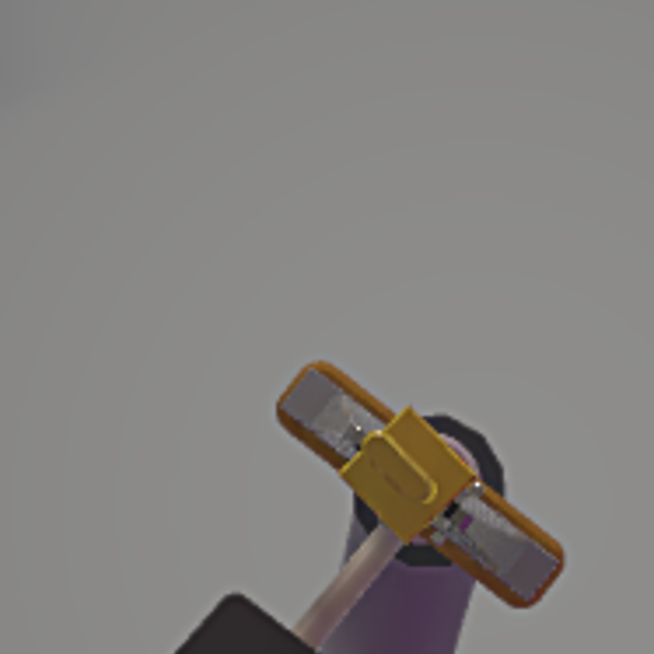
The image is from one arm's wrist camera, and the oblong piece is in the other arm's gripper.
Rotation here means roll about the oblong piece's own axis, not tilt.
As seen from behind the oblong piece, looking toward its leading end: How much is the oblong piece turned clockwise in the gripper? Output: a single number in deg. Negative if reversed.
-8
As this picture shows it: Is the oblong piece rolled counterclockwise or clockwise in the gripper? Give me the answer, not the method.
Clockwise
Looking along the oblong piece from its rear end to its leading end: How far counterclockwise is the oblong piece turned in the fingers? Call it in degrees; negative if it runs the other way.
+8
